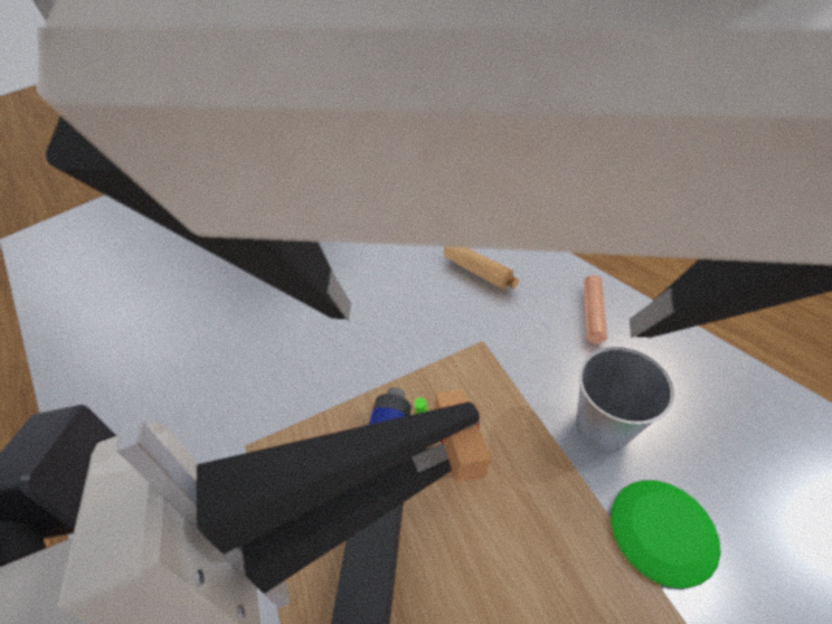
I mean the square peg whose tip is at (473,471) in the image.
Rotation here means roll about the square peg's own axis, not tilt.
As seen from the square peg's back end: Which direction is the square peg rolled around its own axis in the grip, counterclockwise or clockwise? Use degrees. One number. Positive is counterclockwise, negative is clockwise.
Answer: +11

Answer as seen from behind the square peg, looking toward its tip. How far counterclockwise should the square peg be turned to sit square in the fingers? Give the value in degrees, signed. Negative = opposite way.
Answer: -11

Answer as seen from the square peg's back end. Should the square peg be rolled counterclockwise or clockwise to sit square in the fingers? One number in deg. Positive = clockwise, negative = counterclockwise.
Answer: +11

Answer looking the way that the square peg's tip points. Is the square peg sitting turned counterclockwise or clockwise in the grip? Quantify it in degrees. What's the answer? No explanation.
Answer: Counterclockwise, 11°
